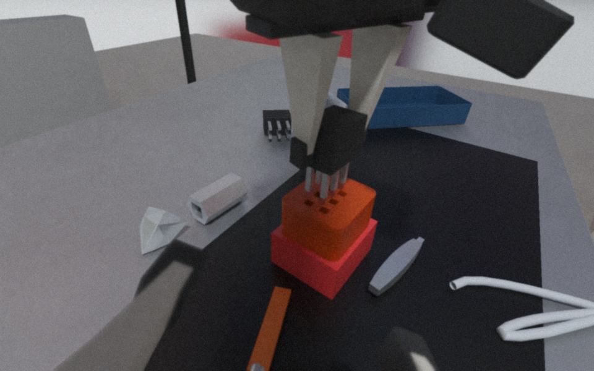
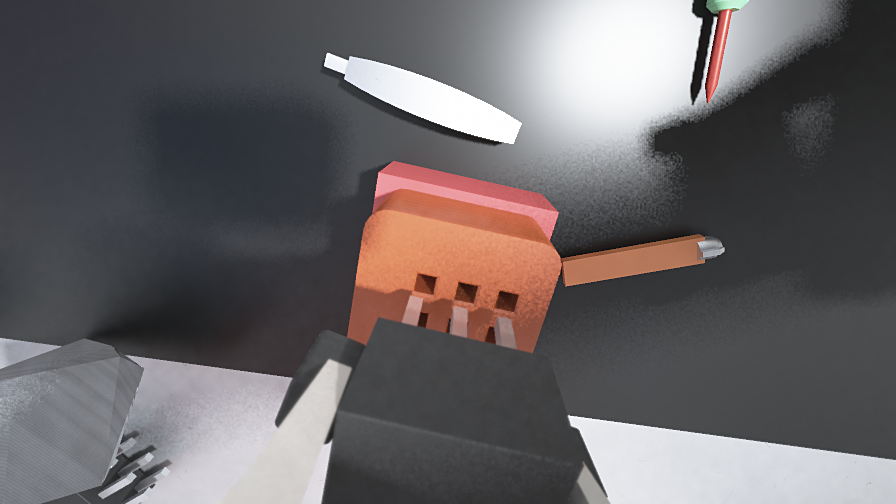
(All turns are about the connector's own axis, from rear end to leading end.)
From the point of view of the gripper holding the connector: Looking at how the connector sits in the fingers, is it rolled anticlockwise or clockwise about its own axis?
Anticlockwise
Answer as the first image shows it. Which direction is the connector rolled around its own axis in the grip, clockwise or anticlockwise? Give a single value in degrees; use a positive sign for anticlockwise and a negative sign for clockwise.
11
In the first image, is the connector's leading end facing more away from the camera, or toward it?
Away
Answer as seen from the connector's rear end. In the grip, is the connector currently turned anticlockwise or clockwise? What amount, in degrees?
11° anticlockwise
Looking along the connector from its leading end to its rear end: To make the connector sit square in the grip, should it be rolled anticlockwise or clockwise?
Anticlockwise
